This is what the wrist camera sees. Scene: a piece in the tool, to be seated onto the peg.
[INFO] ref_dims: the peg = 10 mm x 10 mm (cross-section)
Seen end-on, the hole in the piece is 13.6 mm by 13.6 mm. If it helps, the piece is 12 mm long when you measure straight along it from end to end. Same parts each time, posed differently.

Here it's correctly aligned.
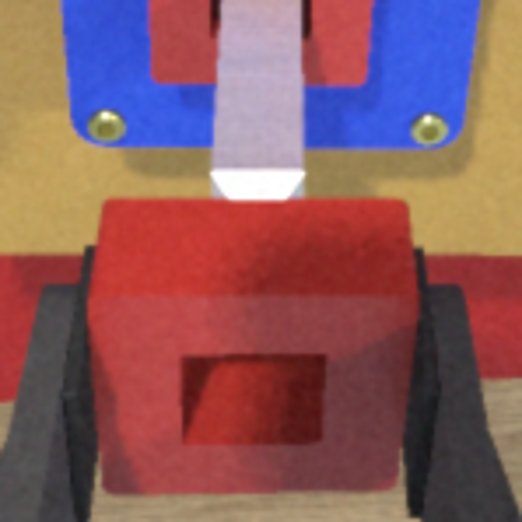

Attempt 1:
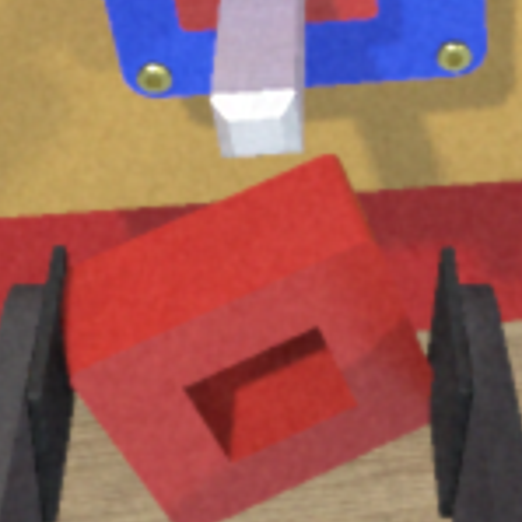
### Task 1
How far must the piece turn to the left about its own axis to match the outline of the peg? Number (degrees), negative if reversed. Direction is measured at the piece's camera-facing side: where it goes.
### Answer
-11.8
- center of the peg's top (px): (256, 136)
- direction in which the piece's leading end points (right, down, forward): [-0.32, -0.54, 0.78]
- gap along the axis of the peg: 28.0 mm

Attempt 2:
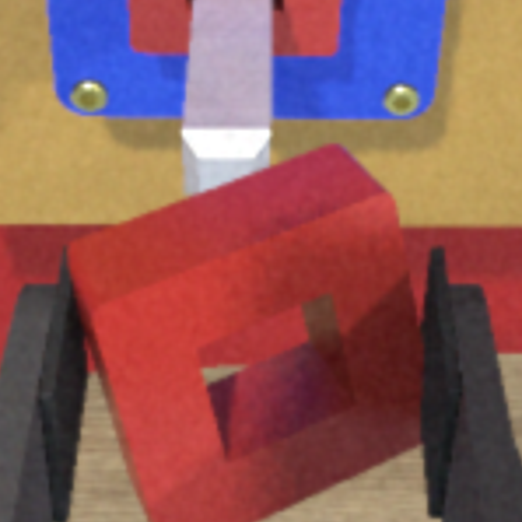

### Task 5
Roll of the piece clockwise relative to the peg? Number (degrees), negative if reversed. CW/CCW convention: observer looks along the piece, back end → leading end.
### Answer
-10.0
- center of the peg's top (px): (225, 175)
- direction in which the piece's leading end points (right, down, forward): [-0.42, -0.28, 0.86]
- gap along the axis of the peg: 21.1 mm

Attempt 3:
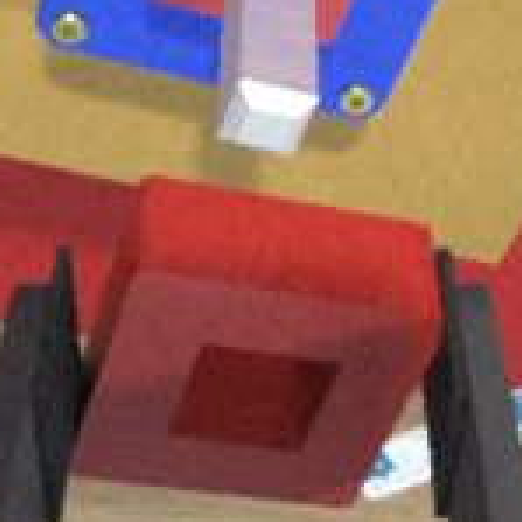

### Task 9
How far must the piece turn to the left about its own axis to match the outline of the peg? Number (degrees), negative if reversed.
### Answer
-1.6
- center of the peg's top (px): (266, 129)
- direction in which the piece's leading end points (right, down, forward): [-0.10, -0.57, 0.82]
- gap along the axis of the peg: 30.7 mm

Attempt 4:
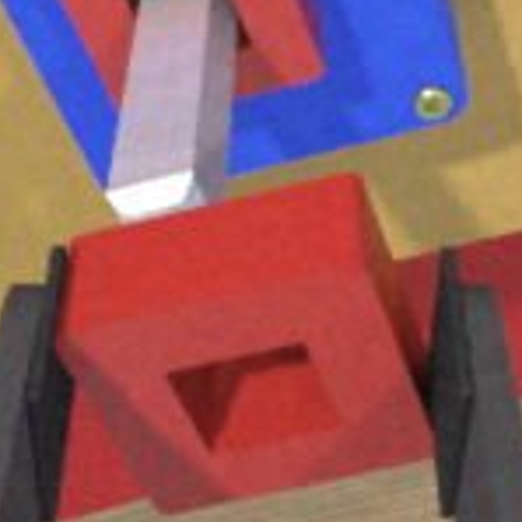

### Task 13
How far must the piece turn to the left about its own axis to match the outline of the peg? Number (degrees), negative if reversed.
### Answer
1.2
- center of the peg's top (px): (163, 227)
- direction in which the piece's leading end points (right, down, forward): [-0.07, -0.58, 0.81]
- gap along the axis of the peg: 13.1 mm

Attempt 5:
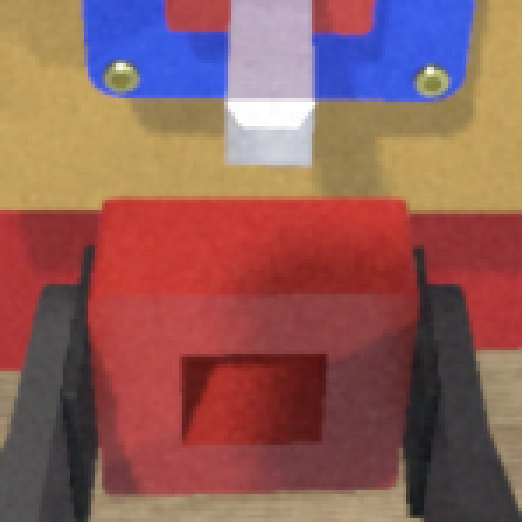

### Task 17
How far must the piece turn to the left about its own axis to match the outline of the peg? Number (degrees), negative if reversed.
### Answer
0.0
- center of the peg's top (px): (269, 145)
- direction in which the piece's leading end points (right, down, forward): [-0.07, -0.58, 0.81]
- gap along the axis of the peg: 22.0 mm

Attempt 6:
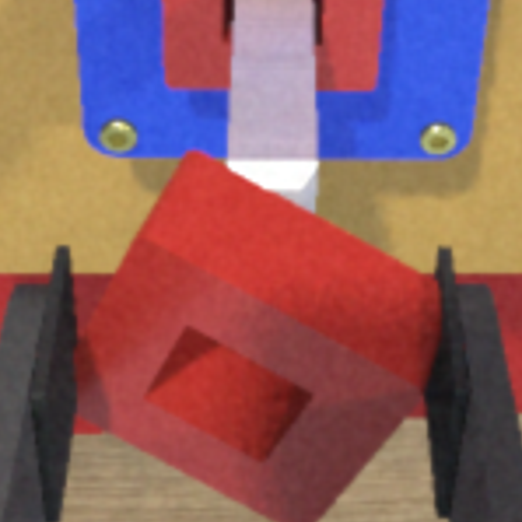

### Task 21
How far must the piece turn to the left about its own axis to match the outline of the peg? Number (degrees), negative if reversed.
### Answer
21.3
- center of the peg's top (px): (271, 208)
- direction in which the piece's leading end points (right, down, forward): [0.27, -0.54, 0.80]
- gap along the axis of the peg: 13.6 mm

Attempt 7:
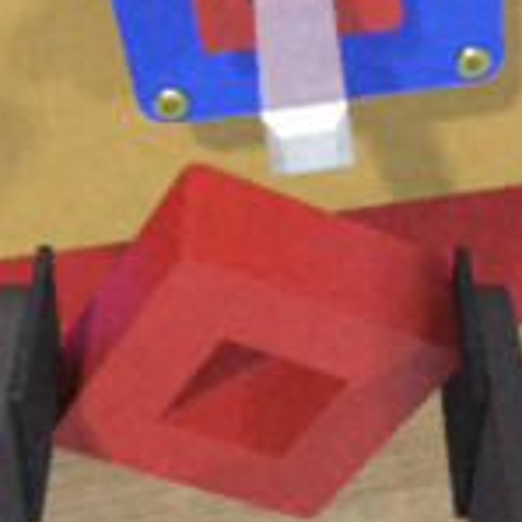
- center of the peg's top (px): (310, 151)
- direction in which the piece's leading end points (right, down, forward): [-0.06, -0.58, 0.81]
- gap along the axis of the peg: 23.7 mm
